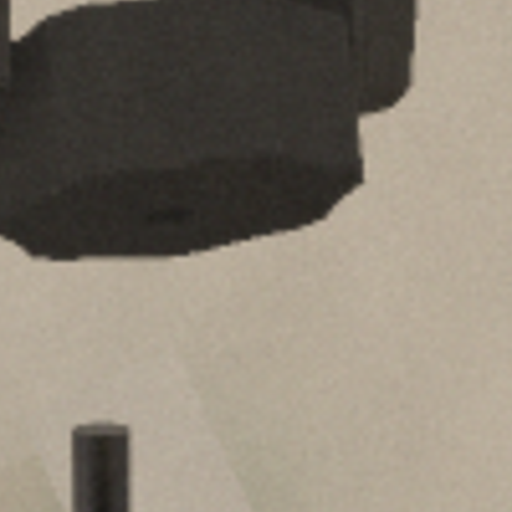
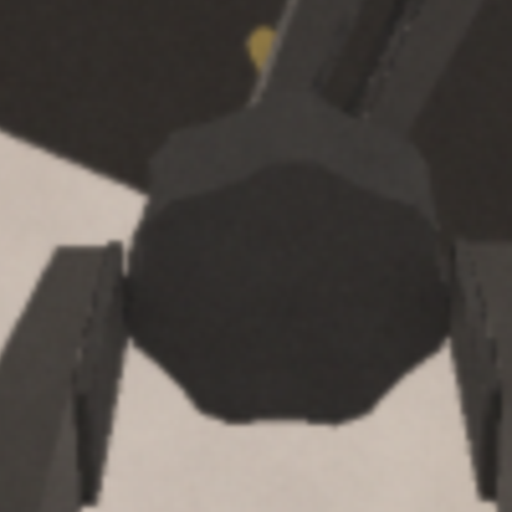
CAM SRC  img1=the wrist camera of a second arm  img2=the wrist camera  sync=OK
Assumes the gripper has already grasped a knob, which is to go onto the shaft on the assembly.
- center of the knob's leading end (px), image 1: (176, 215)
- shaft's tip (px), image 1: (101, 429)
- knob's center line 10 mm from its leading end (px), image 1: (162, 101)
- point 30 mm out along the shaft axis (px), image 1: (101, 74)
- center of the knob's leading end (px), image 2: (286, 228)
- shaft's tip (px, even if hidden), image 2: (339, 192)
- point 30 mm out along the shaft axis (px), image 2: (368, 249)
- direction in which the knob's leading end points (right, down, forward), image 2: [-0.06, -0.54, 0.84]
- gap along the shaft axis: 18.3 mm
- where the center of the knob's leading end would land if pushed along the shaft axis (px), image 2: (276, 195)
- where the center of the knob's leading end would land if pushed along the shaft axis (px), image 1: (173, 421)
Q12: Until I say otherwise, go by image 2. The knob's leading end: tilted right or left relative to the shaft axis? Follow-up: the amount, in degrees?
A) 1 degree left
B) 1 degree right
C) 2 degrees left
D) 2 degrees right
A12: D
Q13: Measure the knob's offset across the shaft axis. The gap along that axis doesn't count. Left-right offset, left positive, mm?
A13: 7.3 mm
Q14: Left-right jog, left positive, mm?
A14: -7.3 mm
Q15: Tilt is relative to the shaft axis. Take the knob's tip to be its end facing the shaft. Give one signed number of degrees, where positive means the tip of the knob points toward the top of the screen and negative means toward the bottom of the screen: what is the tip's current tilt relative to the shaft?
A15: 21
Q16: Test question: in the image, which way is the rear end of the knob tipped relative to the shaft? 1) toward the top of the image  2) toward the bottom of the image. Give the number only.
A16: 2
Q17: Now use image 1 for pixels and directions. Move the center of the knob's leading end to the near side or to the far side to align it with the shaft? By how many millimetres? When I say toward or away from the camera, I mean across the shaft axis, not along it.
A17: near side, 3.4 mm
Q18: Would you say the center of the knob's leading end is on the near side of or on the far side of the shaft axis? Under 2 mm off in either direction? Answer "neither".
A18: far side
